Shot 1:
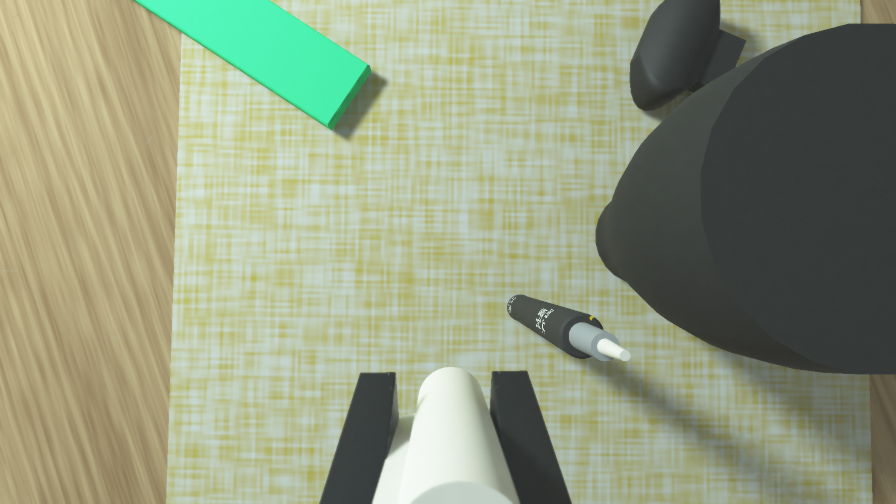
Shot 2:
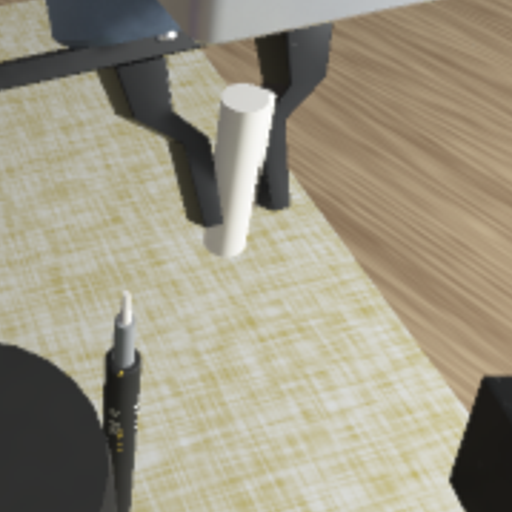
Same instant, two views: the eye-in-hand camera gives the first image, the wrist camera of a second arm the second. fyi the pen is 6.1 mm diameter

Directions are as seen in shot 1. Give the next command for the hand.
Move the gripped pen cap 29.6 mm to the right and 6.9 mm toward the top of the picture. Then slide it straight on.
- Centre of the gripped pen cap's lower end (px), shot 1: x=450, y=399
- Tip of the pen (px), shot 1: x=624, y=355
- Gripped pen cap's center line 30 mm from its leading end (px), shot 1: x=455, y=466
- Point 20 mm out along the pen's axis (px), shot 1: x=677, y=379
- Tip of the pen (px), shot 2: x=126, y=293
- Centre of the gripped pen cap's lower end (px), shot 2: x=223, y=242
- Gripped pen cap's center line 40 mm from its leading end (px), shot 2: x=241, y=124
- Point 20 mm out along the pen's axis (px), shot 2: x=129, y=238
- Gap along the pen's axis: 1.7 mm
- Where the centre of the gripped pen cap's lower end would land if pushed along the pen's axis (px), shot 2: x=223, y=247
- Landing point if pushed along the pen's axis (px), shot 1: x=450, y=396

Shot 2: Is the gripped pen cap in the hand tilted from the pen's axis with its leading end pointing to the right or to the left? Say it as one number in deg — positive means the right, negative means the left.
0
